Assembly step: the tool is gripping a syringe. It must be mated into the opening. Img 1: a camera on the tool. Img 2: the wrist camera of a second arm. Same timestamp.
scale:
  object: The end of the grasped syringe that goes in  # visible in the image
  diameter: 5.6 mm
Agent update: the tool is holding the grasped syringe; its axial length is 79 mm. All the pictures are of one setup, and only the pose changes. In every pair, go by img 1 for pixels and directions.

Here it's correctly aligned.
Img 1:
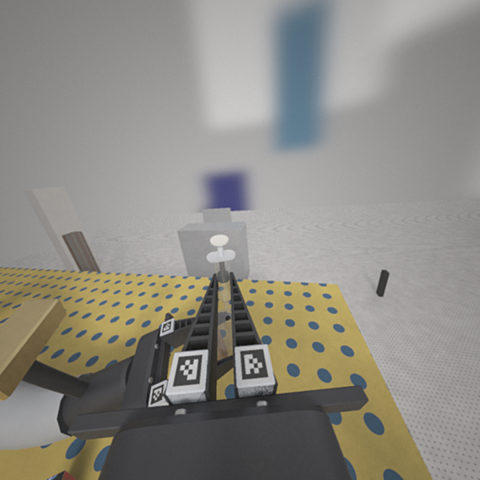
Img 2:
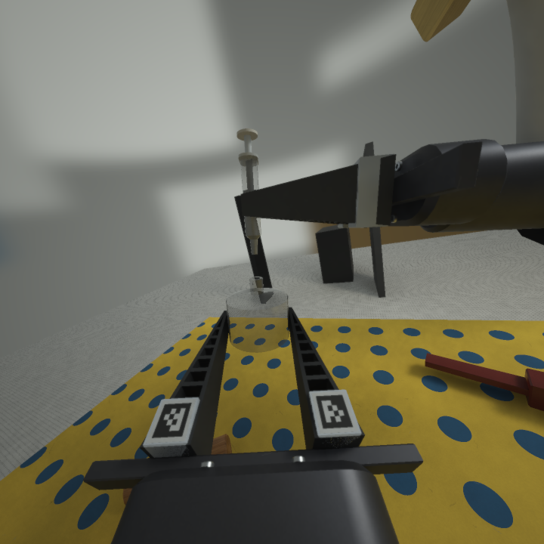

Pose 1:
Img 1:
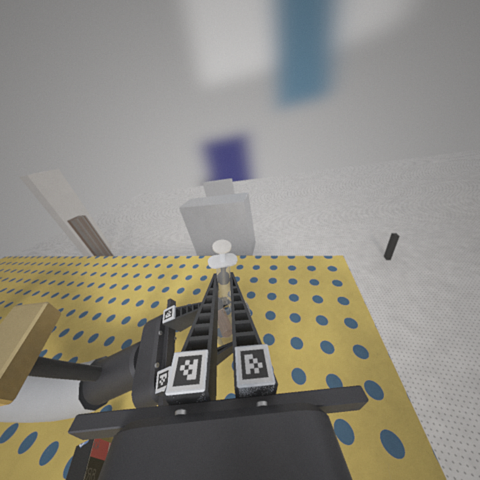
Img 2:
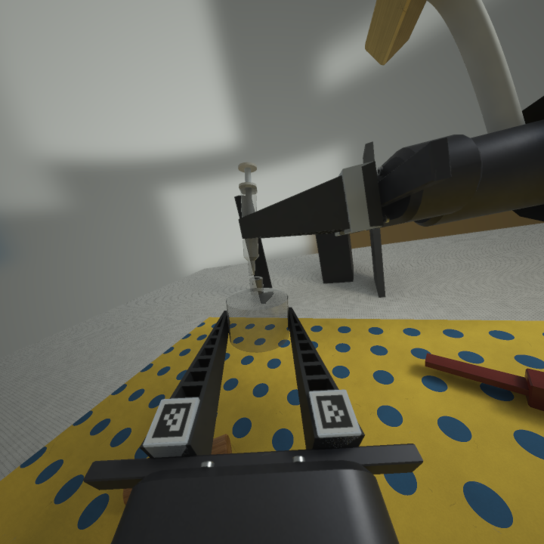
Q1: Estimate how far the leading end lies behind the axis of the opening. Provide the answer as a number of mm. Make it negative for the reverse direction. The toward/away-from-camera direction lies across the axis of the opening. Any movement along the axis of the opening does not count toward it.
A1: +3.0
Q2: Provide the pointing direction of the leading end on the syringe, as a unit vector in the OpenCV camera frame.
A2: [-0.02, 0.76, 0.65]
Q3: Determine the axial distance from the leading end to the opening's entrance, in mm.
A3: 2.5

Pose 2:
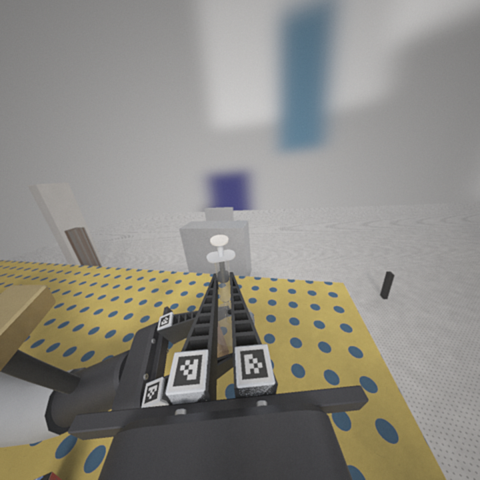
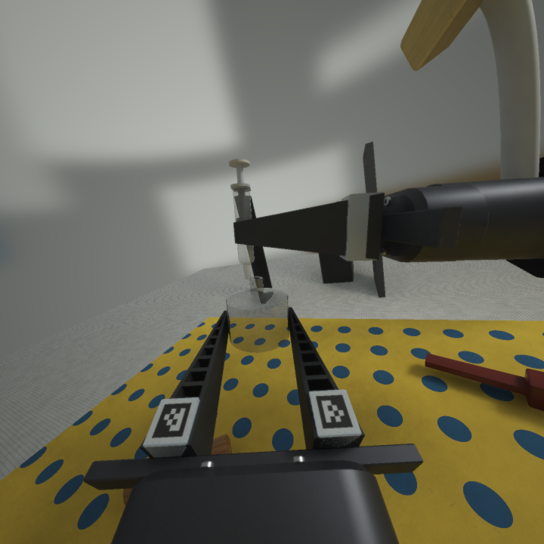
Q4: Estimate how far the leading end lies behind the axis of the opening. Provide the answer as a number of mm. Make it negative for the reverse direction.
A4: +5.8
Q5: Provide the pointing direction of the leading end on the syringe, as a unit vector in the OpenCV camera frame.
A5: [0.04, 0.85, 0.52]
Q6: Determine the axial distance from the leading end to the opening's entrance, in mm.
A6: 0.4

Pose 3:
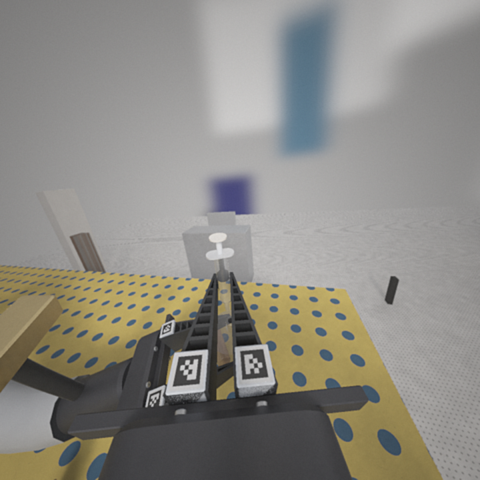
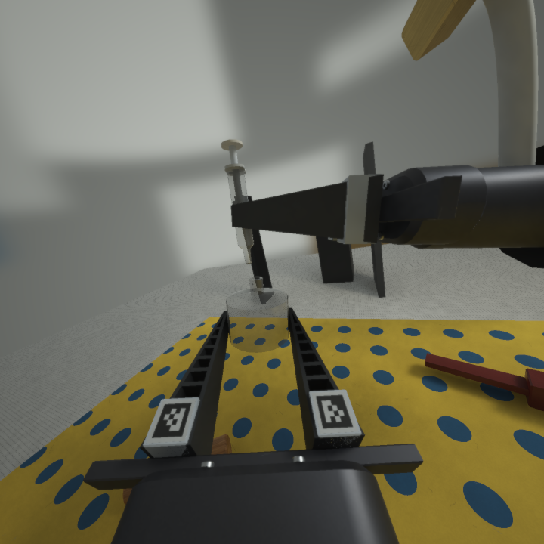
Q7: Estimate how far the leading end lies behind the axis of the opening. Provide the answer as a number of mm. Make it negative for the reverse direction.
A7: +4.7
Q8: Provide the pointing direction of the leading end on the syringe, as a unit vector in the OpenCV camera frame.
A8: [0.07, 0.89, 0.44]
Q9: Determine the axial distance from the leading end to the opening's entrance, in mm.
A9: 11.8
